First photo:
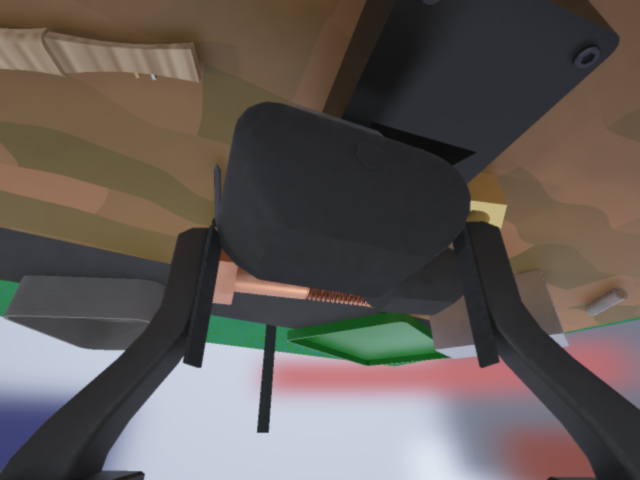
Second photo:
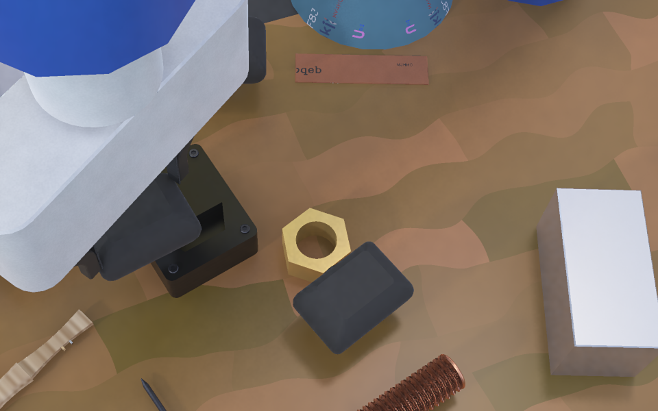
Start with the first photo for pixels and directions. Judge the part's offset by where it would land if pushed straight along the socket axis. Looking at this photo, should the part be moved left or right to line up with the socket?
It should be moved right.
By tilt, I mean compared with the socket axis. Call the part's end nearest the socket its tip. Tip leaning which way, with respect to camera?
Away from the camera.
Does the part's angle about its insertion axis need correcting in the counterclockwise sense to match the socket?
Yes.
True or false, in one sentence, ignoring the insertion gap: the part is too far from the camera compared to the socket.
False, it is not too far from the camera.
